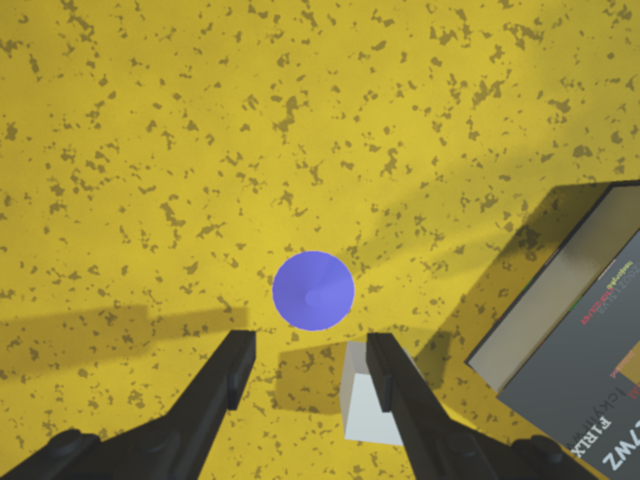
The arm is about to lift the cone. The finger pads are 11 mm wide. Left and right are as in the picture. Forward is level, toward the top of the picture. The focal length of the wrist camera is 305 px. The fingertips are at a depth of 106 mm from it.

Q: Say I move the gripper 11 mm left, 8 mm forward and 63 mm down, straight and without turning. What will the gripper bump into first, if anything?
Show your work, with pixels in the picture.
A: Path of the gripper's tip: [311, 345] to [291, 278]
Height above the table: 51 mm to -12 mm
After 47 mm, a finger hits the cone at [335, 297].
Answer: The cone
